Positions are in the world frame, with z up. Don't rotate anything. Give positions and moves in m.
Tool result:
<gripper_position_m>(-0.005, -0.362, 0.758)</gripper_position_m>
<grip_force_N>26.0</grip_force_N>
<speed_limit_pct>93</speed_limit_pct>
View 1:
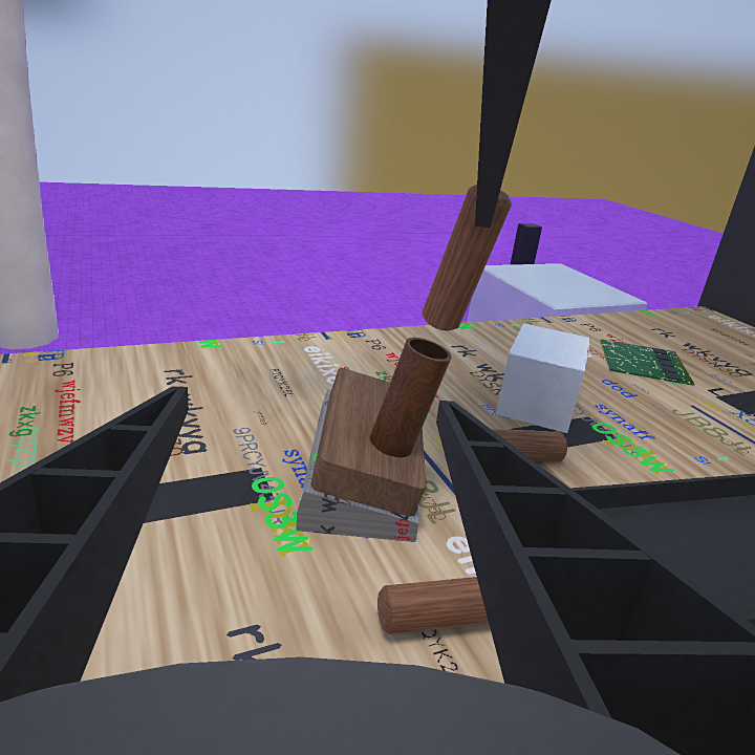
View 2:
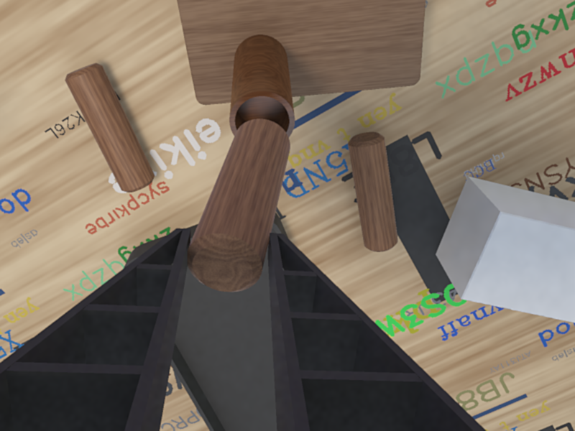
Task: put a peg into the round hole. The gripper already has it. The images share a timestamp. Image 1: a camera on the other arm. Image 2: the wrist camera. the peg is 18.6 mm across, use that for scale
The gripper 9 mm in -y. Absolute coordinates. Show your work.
Now at (-0.005, -0.362, 0.758)
Move by (0.000, -0.009, 0.000)
x: -0.005 + 0.000 = -0.005
y: -0.362 - 0.009 = -0.371
z: 0.758 + 0.000 = 0.758
So: (-0.005, -0.371, 0.758)
